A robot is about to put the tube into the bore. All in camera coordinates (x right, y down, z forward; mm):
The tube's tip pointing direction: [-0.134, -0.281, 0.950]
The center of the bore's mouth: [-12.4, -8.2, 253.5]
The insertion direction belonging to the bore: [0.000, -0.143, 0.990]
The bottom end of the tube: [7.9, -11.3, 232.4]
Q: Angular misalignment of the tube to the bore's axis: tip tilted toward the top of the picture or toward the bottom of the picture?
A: Up

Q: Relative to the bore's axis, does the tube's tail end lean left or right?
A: Right

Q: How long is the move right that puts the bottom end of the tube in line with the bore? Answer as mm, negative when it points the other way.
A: -20.3

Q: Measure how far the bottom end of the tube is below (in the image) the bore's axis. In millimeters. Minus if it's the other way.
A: -6.2
